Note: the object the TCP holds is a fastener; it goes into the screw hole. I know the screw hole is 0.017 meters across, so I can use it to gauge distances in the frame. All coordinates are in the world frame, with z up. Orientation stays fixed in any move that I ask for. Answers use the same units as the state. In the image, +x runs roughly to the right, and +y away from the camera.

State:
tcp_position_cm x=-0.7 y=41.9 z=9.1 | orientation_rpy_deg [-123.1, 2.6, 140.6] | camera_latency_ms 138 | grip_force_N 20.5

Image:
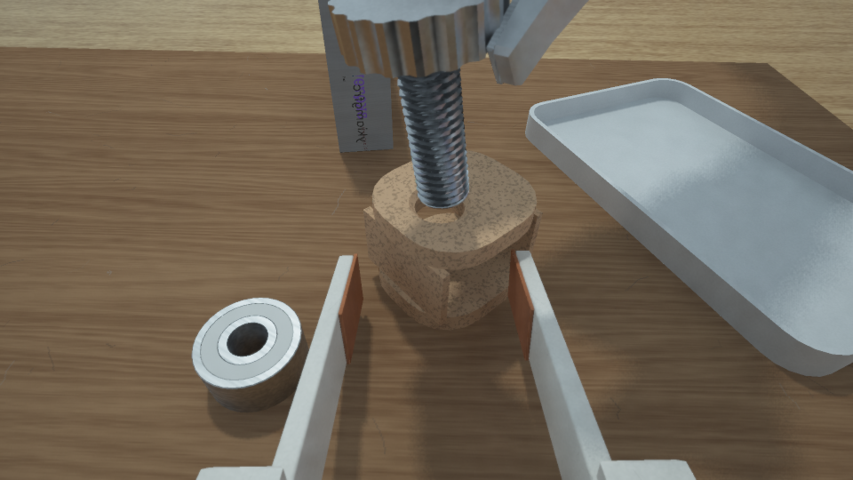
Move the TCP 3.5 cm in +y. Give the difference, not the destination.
x=0.0 y=3.5 z=0.0
